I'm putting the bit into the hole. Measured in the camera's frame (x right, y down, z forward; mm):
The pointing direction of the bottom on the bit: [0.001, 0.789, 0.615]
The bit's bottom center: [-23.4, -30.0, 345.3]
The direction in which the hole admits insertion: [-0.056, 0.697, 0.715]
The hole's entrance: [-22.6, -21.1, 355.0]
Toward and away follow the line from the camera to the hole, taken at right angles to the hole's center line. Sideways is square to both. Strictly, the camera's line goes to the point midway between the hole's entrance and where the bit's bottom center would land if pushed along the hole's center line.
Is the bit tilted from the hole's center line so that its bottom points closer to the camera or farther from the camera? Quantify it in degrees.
closer, 7.9 degrees

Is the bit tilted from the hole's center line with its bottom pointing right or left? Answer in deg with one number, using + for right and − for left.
3.0

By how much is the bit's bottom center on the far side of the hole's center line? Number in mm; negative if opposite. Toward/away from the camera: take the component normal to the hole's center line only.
-0.4

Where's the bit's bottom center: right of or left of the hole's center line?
left
